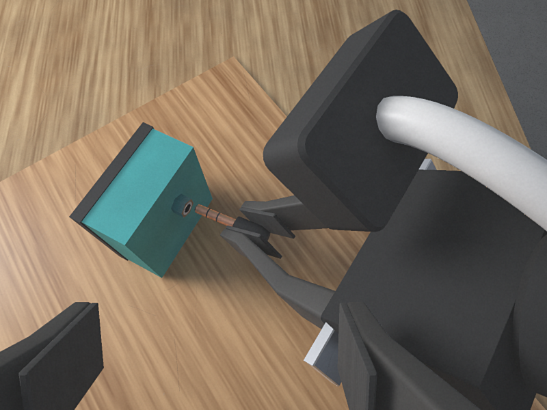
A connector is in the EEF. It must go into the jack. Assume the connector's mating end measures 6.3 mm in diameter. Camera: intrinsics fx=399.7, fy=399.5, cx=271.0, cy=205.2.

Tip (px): [196, 207]
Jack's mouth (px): [187, 208]
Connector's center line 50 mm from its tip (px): [263, 235]
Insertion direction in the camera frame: [-0.89, -0.42, 0.21]
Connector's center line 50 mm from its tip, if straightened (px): [260, 239]
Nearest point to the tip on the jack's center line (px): [193, 211]
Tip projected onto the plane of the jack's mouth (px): [190, 204]
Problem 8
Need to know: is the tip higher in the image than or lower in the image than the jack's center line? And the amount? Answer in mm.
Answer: Higher, 2.8 mm
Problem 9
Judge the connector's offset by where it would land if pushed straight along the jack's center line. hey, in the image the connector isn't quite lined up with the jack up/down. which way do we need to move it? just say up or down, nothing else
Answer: down
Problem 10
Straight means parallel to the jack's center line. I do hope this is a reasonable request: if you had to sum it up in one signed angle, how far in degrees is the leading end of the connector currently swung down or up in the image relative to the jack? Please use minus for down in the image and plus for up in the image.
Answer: -3°
